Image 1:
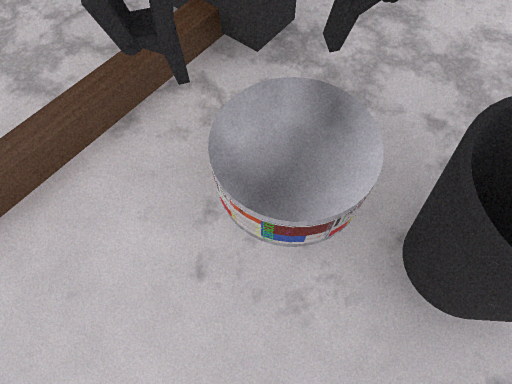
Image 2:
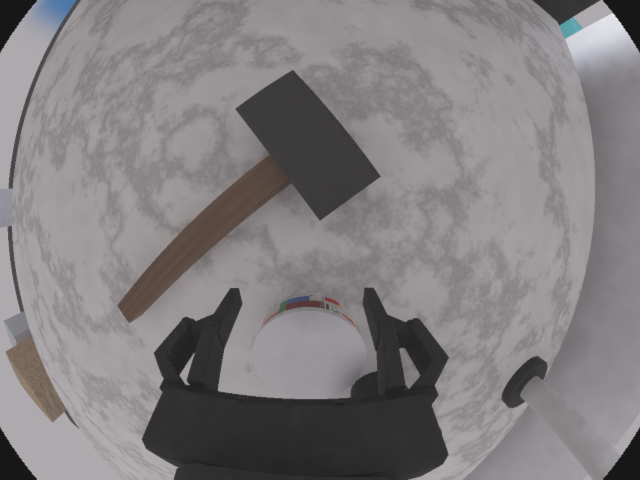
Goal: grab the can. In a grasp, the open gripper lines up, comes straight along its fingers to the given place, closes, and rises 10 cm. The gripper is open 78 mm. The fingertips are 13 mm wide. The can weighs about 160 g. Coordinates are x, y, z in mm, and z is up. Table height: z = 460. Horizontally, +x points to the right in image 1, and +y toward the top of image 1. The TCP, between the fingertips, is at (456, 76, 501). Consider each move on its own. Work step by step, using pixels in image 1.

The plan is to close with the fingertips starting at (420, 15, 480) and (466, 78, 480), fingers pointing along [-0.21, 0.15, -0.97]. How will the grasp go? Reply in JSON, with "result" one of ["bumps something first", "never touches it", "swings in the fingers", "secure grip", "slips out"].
Open fingertips: (189, 173) and (275, 82)
Their height above the table: 20 mm
Way in: clear.
The fingers overlap it by 17 mm from their tips.
They meet a corner or a slope.
That's too steep for friction to hold.
Answer: {"result": "slips out"}

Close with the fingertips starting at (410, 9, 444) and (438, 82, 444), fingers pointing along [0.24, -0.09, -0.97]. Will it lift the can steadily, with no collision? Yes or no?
Open fingertips: (183, 212) and (233, 117)
Their height above the table: -16 mm
Way in: a finger hits the table at (219, 91).
Answer: No
